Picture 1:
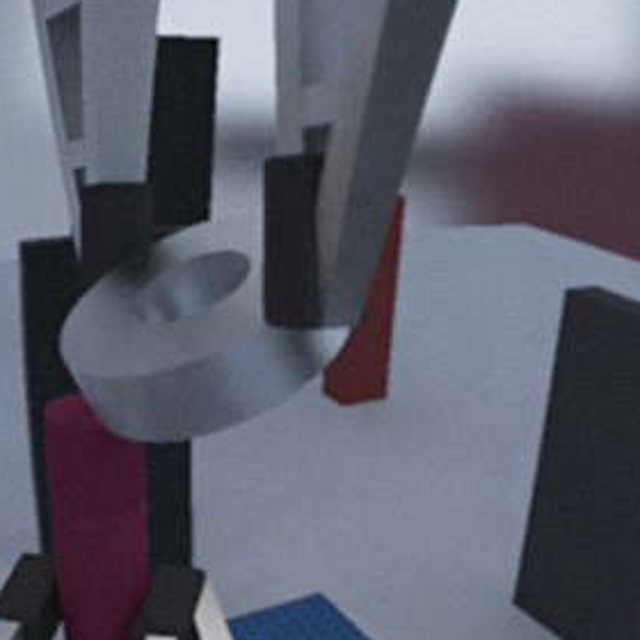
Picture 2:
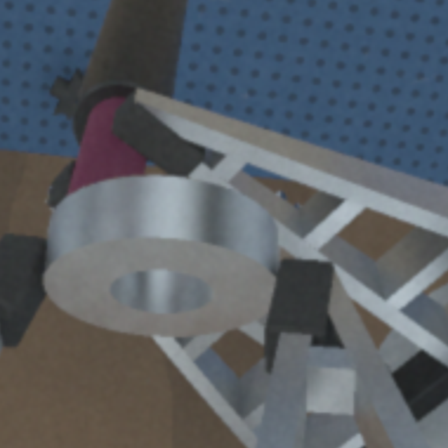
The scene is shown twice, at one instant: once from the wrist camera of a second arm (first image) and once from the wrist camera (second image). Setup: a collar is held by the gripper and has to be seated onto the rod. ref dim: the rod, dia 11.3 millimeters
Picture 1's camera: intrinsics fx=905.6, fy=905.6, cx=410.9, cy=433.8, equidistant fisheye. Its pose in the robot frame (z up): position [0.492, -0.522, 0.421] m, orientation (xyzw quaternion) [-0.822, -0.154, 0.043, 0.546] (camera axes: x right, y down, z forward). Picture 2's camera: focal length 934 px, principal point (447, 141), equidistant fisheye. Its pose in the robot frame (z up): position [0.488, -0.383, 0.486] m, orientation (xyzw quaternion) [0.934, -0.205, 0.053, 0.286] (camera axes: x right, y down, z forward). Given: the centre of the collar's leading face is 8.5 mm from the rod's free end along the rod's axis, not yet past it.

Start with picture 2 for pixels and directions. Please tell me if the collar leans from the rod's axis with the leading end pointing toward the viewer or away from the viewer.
toward
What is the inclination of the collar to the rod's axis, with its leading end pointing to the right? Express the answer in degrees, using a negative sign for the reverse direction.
-4.6
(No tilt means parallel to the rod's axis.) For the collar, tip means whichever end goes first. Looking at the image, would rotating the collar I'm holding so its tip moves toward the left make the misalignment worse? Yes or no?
Yes
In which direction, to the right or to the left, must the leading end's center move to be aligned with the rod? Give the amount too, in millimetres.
left, 9.1 mm
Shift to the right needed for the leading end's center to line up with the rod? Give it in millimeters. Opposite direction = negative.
-9.1
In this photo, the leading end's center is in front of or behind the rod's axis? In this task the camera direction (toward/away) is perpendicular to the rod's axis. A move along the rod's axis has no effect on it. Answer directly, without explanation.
in front
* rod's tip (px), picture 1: (93, 408)
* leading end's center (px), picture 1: (219, 348)
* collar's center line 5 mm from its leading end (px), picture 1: (202, 310)
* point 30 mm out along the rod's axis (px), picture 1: (93, 136)
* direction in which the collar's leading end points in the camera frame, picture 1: [0.24, 0.74, 0.63]
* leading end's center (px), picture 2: (163, 234)
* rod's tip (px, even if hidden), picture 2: (92, 255)
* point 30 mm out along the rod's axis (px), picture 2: (65, 409)
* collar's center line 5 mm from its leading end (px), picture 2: (162, 270)
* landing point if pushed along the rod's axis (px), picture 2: (167, 197)
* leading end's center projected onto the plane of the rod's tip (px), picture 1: (218, 423)
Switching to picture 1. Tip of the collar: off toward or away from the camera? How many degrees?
Away, 13.3°
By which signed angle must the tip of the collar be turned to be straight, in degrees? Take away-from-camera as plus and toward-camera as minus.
-13.3°
